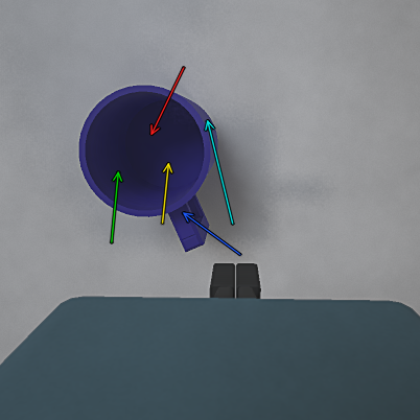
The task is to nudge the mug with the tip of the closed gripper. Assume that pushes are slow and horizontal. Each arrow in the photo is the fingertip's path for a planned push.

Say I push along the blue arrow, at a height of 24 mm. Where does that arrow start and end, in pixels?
From (240, 254) to (183, 213)

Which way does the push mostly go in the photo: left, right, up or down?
left

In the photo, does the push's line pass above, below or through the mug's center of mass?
Below it

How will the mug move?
It slides, and turns clockwise by about 15° (seen from above).
